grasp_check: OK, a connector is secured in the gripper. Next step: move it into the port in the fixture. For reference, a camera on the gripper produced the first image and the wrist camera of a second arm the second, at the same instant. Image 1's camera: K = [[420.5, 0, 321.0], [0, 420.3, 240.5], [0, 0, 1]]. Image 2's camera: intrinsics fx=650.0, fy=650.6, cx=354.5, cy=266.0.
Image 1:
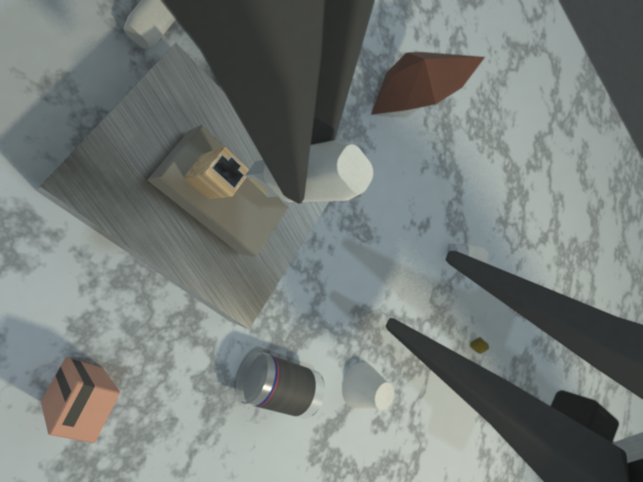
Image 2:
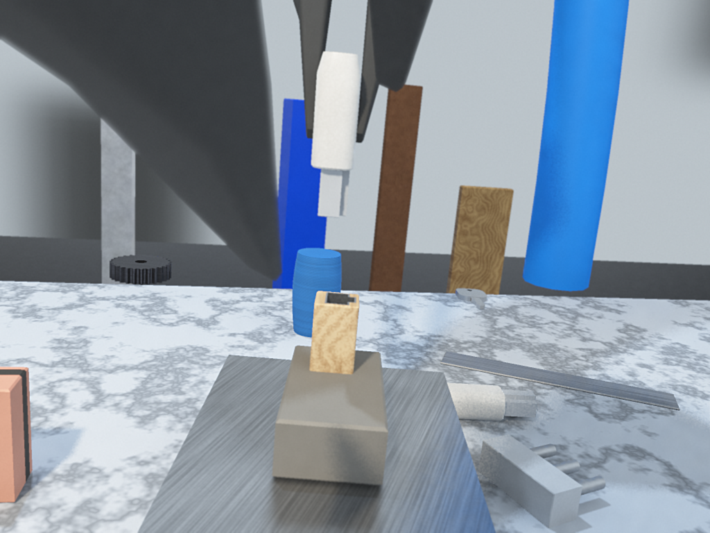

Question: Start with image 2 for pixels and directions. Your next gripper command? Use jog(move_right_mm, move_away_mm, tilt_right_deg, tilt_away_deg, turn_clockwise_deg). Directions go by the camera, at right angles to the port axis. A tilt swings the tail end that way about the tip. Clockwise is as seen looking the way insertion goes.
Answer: jog(5.0, 2.6, 0, 2, 0)
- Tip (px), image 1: [261, 179]
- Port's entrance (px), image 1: [228, 171]
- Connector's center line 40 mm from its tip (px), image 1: [334, 171]
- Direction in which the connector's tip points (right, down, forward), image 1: [-0.63, -0.06, 0.78]
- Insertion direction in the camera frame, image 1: [-0.61, -0.04, 0.79]
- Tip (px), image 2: [329, 213]
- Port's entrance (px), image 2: [337, 298]
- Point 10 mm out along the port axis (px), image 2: [339, 269]
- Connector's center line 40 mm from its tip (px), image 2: [338, 84]
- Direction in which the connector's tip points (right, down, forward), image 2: [-0.08, 0.96, 0.27]
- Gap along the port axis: 28.9 mm
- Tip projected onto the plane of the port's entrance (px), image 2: [322, 299]
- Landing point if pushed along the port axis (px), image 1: [226, 185]
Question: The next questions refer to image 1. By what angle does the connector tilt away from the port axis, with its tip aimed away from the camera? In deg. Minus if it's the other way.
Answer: -1
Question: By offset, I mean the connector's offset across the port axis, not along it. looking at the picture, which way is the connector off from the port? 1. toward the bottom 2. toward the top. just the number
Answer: 1
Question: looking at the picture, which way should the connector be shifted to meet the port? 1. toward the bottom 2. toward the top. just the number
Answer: 2
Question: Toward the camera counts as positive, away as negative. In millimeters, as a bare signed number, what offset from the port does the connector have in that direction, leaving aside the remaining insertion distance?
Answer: 2.2
